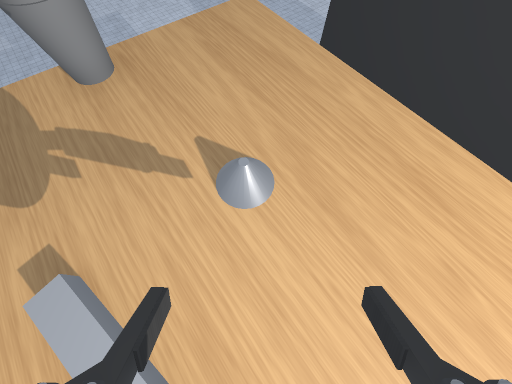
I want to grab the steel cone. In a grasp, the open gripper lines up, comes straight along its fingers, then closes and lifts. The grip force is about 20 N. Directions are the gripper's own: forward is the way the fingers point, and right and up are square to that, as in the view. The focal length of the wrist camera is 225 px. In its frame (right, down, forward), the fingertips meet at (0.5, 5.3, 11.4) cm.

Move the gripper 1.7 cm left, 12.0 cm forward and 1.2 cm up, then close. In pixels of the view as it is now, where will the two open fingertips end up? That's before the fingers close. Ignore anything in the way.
(194, 193) and (292, 193)

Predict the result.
The fingers miss it, and close on air.

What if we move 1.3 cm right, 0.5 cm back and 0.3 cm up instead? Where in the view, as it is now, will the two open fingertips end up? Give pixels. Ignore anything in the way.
(191, 298) and (393, 297)

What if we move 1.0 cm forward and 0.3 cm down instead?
(177, 286) and (353, 286)
